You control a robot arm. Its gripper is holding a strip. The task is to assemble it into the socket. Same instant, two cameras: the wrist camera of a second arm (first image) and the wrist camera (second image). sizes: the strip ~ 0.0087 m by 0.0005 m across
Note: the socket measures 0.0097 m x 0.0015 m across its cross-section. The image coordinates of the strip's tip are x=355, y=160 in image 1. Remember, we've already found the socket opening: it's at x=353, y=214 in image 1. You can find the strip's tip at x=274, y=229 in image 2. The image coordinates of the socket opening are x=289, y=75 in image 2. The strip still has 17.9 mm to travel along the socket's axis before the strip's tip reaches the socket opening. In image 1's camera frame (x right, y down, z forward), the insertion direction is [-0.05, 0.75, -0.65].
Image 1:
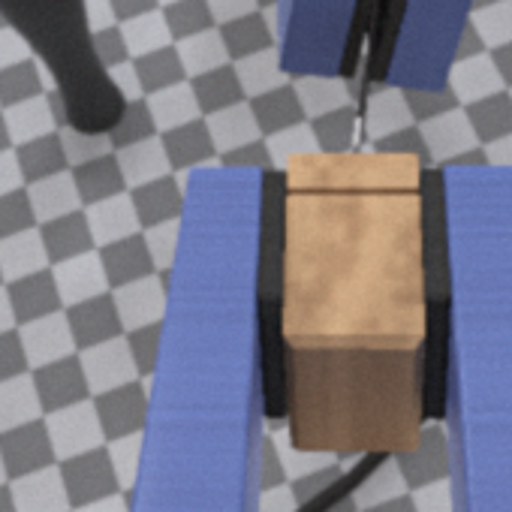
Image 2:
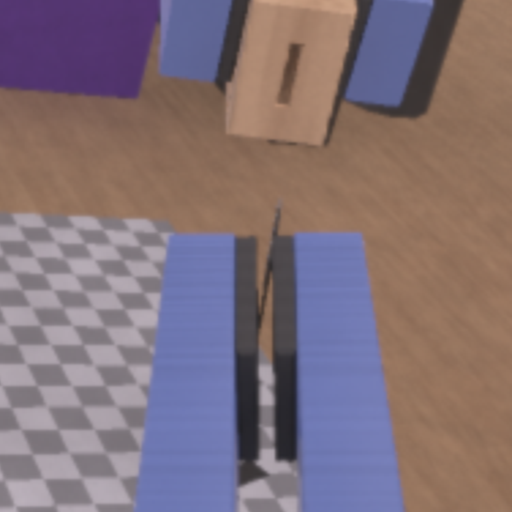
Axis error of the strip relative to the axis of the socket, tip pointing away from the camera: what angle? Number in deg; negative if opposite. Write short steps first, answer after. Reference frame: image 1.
Tip at x=355, y=160
20 mm back along its center line: x=375, y=18
If it were straight, that would be at x=354, y=43
The difference has a component of 30.0 px closer to the camera
At about 5.33 px/mm, that's 30.0 / 5.33 = 5.6 mm
Its back end leans asin(5.6 / 20) = 16° that way, so its tip points farther from the camera
Final answer: 16
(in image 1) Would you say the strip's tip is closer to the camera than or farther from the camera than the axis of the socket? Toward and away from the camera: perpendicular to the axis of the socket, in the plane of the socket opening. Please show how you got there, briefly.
Image 1: tip at x=355, y=160, socket at x=353, y=214
Image 2: tip at x=274, y=229, socket at x=289, y=75
Let g be the gap along the axis, d the offset away from image 1's camera, and s the offset to the right in image 1
s ≈ 0.3 mm
In image 1 it looks 6.6 mm out along the axis: 0.79 g - 0.61 d = 6.6
In image 2 it looks 19.6 mm out along the axis: 0.53 g + 0.82 d - 0.21 s = 19.6
Solving: g = 17.9 mm, d = 12.4 mm
Final answer: Farther
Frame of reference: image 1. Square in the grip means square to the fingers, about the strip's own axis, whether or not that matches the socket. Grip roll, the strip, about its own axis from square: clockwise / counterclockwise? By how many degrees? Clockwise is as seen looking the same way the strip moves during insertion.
Clockwise, 11 degrees
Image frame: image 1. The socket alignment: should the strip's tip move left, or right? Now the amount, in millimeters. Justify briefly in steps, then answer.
Tip at x=355, y=160, socket at x=353, y=214
Gap along the axis ≈ 17.9 mm
Pushed straight in, it lands at x=356, y=279
Its miss has a component of 2.6 px right
Scale that way ≈ 8.82 px/mm
Offset = 2.6 / 8.82 = 0.3 mm
Final answer: Left, 0.3 mm
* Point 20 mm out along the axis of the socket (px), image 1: x=352, y=80
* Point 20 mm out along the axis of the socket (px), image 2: x=296, y=161
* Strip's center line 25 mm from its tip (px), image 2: x=263, y=305
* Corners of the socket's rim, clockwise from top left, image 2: x=290, y=44, x=302, y=45, x=288, y=106, x=277, y=104
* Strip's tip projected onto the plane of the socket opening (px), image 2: x=270, y=150
